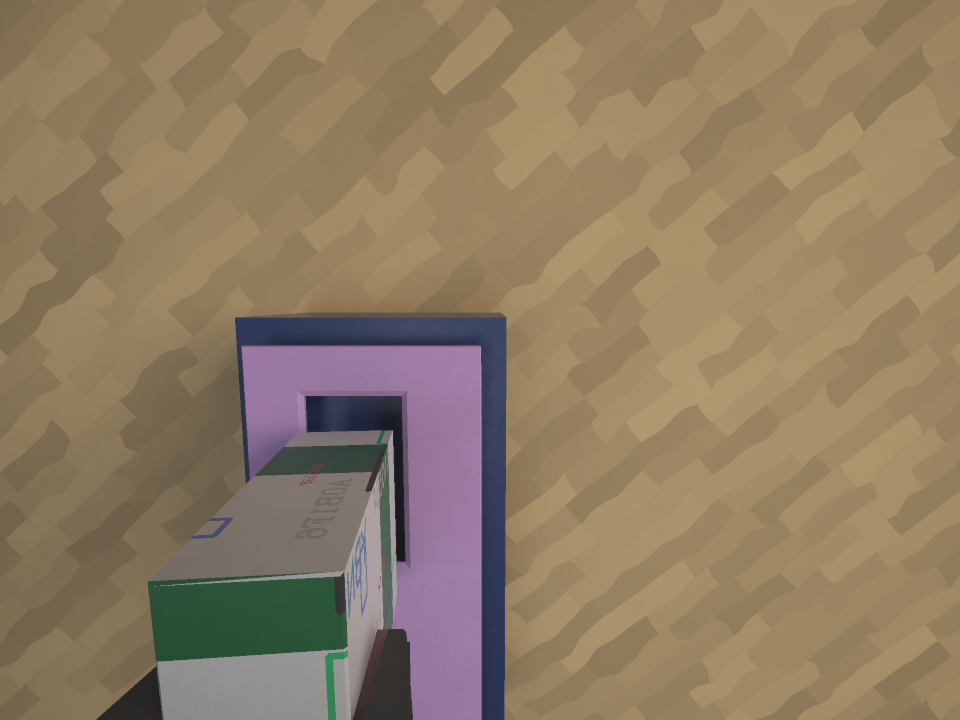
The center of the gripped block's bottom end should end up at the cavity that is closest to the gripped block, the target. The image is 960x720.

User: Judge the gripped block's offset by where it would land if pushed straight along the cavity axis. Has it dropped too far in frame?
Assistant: Yes

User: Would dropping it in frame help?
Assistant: No

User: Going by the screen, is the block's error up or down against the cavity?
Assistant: The error is down on the screen.

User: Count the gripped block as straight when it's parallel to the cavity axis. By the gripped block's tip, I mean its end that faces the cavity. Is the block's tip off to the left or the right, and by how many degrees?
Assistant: The left, 5°

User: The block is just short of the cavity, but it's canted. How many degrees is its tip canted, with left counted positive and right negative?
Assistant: +5°
